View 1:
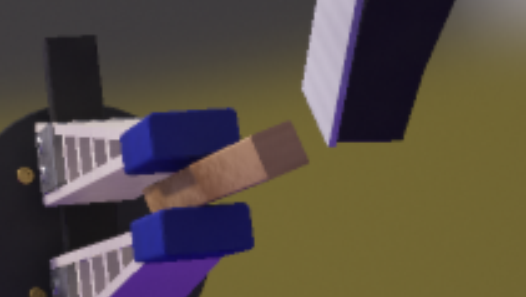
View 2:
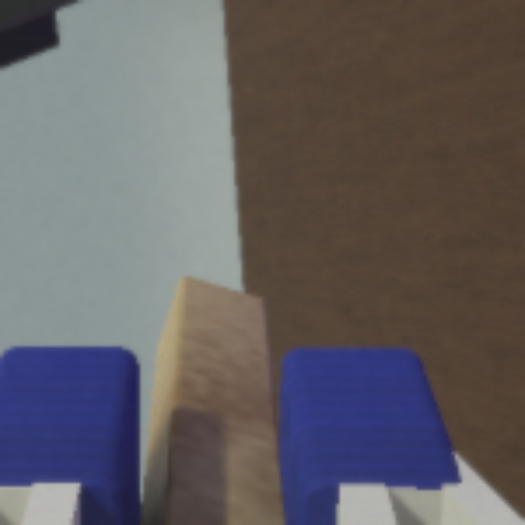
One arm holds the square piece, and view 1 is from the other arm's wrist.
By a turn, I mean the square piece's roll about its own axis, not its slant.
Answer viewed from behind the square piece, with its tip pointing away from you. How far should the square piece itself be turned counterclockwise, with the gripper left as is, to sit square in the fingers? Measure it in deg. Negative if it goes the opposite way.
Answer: 17.2
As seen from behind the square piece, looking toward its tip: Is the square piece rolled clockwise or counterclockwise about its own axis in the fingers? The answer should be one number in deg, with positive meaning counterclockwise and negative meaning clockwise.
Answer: -17.2
